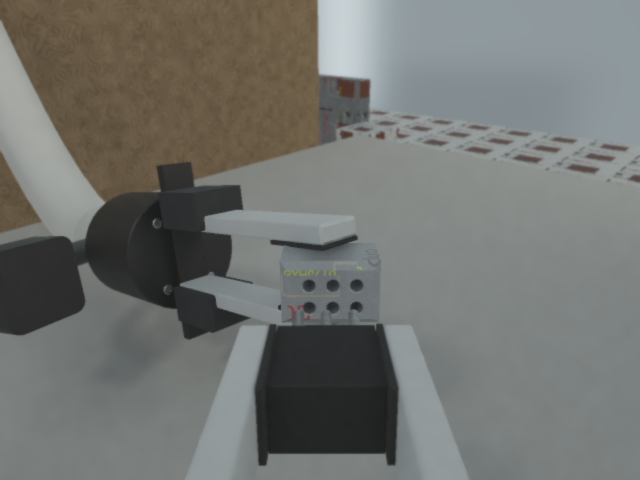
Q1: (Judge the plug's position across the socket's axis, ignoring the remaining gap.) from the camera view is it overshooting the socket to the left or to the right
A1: to the left
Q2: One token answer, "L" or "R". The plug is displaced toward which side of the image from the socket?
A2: L
